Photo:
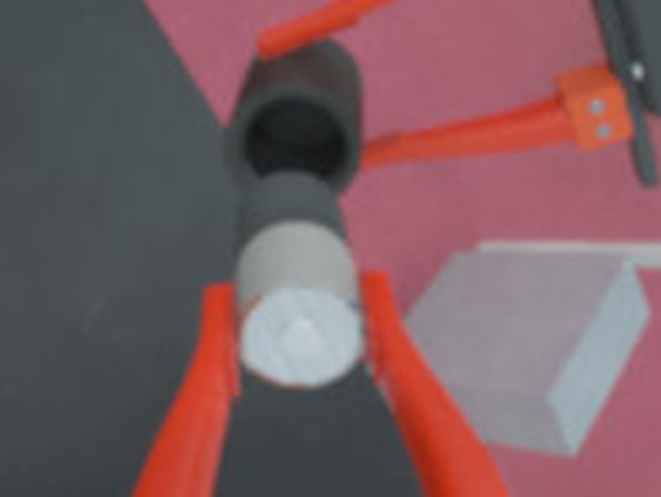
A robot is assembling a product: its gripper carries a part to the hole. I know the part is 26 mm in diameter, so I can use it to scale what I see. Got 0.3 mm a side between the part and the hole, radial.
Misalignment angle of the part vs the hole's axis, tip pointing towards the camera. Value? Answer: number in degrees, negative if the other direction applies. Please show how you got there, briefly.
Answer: If it were straight, the part would be seen about 30° from end-on
It's seen about 28° from end-on
Its rear end leans 30 - 28 = 2° nearer to the camera, so its tip points further from the camera
Answer: -2
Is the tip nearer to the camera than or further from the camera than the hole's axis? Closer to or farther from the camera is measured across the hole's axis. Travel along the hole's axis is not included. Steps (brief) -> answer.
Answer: Tip at [289, 219], hole at [292, 150]
Gap along the axis ≈ 24.3 mm
Pushed straight in, it lands at [297, 175]
Its miss has a component of 23.6 px further from the camera
Scale that way ≈ 3.36 px/mm
Offset = 23.6 / 3.36 = 7.0 mm
Answer: Further
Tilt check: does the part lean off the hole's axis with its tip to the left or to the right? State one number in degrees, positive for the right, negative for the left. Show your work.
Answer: Tip at [289, 219]
50 mm back along its center line: [301, 337]
If it were straight, that would be at [269, 341]
The difference has a component of 30.8 px to the right
At about 5.0 px/mm, that's 30.8 / 5.0 = 6.2 mm
Its rear end leans asin(6.2 / 50) = 7° that way, so its tip points to the left
Answer: -7
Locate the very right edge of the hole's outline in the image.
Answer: [341, 159]
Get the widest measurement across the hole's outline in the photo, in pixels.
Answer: 100
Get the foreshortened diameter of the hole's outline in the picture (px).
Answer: 89
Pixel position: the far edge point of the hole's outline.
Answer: [285, 194]
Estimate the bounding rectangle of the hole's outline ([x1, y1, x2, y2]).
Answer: [243, 104, 342, 194]
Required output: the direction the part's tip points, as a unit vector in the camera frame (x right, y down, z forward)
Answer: [0.02, -0.56, 0.83]
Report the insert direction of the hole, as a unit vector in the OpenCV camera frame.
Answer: [0.15, -0.57, 0.81]
